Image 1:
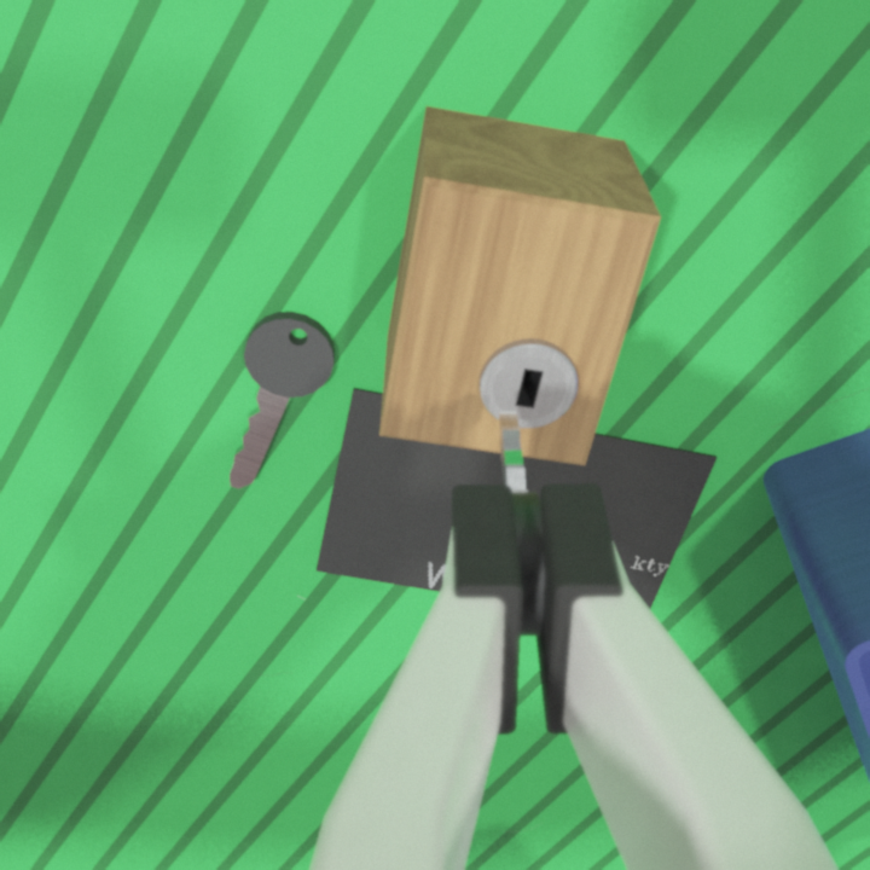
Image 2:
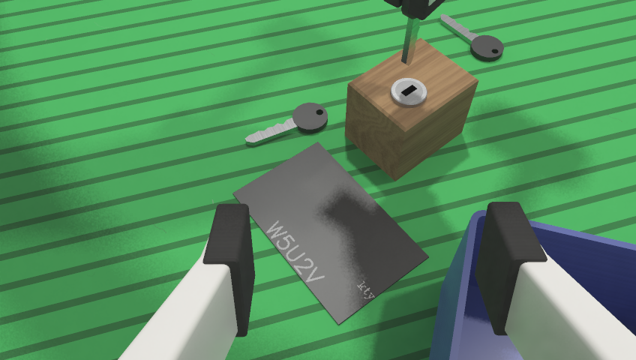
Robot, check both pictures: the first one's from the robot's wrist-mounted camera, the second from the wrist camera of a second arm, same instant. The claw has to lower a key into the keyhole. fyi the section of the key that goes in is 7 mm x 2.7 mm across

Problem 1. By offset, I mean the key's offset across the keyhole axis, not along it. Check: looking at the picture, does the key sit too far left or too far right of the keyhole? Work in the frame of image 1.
Too far left

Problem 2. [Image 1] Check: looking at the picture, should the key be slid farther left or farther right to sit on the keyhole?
Farther right

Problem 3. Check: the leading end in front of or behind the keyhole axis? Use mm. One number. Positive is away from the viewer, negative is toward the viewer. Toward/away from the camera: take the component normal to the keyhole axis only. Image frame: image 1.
-2.9

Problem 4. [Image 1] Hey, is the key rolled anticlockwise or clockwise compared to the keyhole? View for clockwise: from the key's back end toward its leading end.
anticlockwise

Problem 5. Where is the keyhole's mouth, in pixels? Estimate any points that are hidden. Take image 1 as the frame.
[529, 388]

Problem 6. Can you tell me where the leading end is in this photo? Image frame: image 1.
[507, 416]

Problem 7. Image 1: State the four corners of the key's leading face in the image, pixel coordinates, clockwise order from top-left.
[499, 411], [515, 411], [515, 422], [499, 422]

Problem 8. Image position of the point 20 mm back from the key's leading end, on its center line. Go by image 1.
[515, 487]

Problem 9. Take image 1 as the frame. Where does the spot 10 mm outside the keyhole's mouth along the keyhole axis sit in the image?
[533, 418]

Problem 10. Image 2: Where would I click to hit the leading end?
[407, 63]

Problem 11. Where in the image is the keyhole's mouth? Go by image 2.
[409, 90]

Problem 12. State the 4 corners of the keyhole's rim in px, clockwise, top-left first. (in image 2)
[400, 92], [412, 84], [417, 88], [405, 96]

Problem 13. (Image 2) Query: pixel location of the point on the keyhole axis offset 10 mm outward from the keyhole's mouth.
[411, 75]

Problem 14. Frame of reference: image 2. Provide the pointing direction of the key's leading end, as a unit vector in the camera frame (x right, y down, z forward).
[0.00, 0.56, 0.83]

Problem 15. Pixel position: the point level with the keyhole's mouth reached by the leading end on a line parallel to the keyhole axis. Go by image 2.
[403, 83]

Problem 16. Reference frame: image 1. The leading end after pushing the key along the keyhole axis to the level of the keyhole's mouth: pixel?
[503, 377]

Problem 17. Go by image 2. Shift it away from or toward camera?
Toward
